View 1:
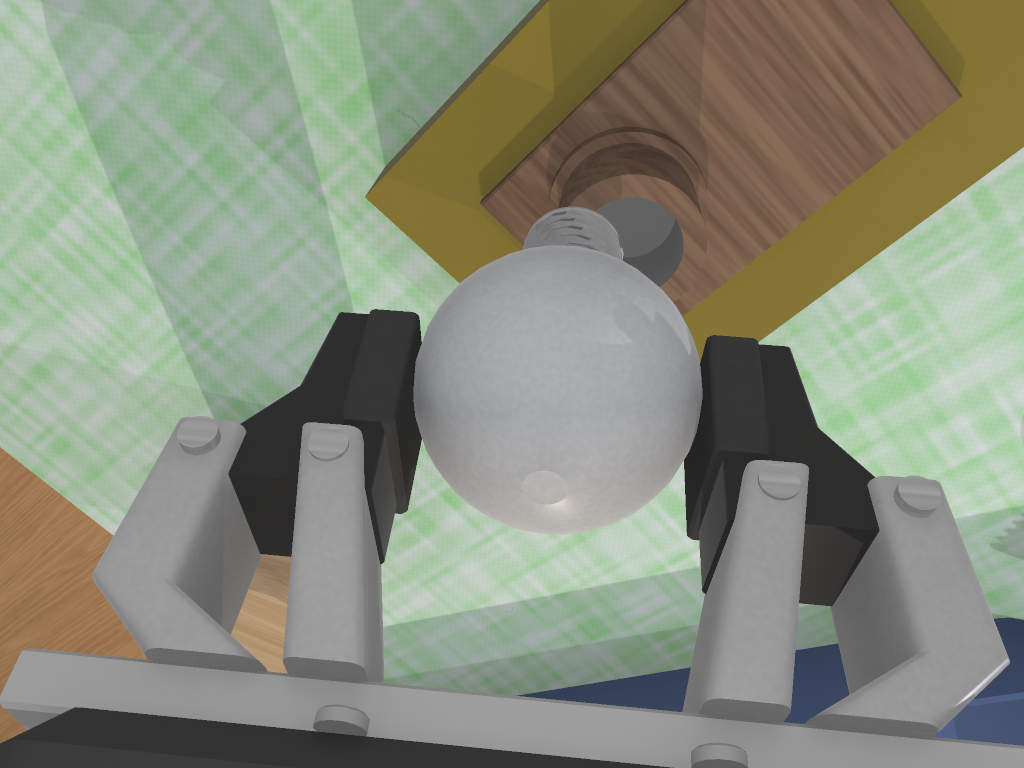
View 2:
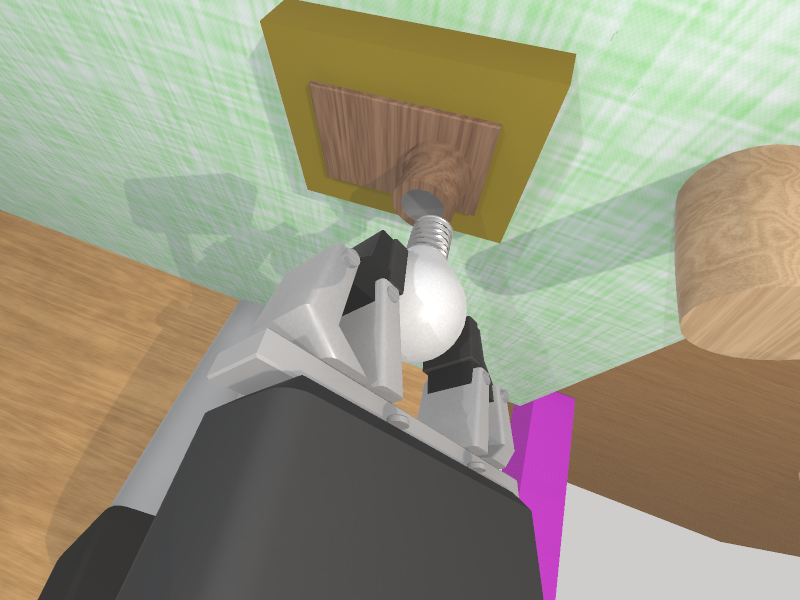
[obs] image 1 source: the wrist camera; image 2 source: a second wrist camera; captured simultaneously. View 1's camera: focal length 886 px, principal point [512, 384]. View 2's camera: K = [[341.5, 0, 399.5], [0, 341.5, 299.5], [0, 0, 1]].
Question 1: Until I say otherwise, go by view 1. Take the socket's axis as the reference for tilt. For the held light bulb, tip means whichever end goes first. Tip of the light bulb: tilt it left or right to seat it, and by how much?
Left by 2°
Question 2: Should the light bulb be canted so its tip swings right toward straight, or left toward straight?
Left
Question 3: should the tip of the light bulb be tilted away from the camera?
yes
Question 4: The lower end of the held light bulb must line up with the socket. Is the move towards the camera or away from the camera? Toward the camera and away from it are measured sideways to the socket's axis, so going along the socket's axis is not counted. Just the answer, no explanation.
Away
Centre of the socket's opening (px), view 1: [630, 248]
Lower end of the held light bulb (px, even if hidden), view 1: [573, 249]
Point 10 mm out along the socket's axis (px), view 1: [632, 272]
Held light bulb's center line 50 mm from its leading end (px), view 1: [550, 443]
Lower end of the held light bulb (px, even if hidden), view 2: [433, 229]
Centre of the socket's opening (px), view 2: [422, 207]
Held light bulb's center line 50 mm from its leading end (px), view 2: [404, 335]
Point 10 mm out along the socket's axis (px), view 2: [414, 225]
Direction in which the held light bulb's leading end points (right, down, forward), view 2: [0.24, -0.82, 0.51]
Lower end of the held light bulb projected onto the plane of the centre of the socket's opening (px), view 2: [435, 223]
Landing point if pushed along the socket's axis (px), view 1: [573, 243]
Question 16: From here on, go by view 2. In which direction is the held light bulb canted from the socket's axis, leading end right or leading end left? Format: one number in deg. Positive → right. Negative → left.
-5
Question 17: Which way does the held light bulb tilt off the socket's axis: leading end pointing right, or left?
Left
